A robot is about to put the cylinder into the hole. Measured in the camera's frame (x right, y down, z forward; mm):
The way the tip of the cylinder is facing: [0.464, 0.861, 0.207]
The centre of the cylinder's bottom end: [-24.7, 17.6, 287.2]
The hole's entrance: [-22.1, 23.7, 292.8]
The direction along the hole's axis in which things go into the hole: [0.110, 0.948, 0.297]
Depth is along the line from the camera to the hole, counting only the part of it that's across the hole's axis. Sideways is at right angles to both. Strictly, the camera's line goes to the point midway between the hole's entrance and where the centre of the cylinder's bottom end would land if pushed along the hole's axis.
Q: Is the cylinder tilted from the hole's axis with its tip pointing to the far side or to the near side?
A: near side
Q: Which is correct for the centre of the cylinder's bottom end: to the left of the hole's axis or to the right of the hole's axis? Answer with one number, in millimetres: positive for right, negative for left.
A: -2.1
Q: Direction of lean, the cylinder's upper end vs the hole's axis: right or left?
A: left
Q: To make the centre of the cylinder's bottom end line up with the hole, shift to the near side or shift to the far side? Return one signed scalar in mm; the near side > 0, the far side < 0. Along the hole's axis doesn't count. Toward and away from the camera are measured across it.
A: -3.3
